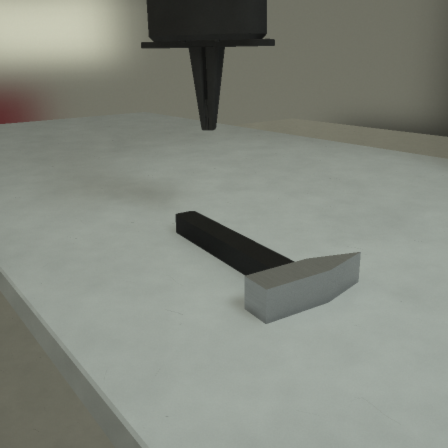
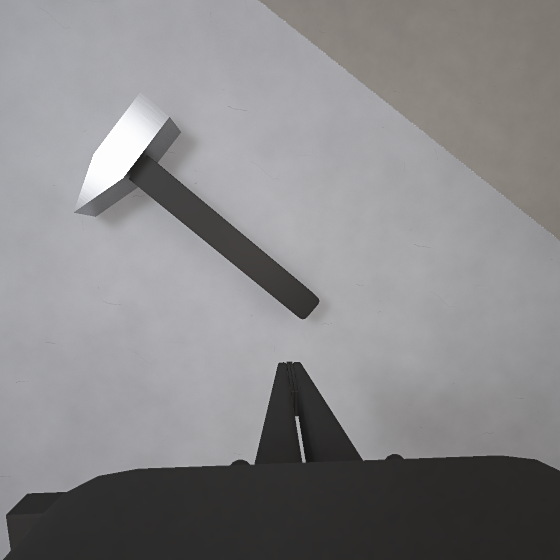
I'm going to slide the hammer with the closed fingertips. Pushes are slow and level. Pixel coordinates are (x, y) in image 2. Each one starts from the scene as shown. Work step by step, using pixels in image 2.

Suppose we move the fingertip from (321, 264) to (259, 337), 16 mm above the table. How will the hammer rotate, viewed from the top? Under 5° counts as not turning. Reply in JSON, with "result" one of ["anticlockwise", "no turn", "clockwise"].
Center of mass: (141, 164)
Looking along the push, its line passes 169 mm left of the center of mass.
Pushing on the left turns it clockwise.
Answer: {"result": "clockwise"}

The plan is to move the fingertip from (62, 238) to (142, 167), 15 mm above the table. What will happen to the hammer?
Center of mass: (141, 164)
Looking along the push, its line passes 3 mm right of the center of mass.
That leaves almost no lever to turn it.
Answer: It slides along with almost no turn.

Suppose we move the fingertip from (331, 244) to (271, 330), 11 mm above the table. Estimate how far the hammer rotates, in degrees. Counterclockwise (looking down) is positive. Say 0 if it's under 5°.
Center of mass: (141, 164)
Looking along the push, its line passes 170 mm left of the center of mass.
Pushing on the left turns it clockwise.
Answer: -18

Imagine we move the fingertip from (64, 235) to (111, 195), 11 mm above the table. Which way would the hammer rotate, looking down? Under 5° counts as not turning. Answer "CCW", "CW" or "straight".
Center of mass: (141, 164)
Looking along the push, its line passes 2 mm right of the center of mass.
That leaves almost no lever to turn it.
Answer: straight

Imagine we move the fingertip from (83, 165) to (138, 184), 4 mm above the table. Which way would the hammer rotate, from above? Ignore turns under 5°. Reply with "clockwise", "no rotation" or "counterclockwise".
Center of mass: (141, 164)
Looking along the push, its line passes 16 mm right of the center of mass.
Pushing on the right turns it counterclockwise.
Answer: counterclockwise
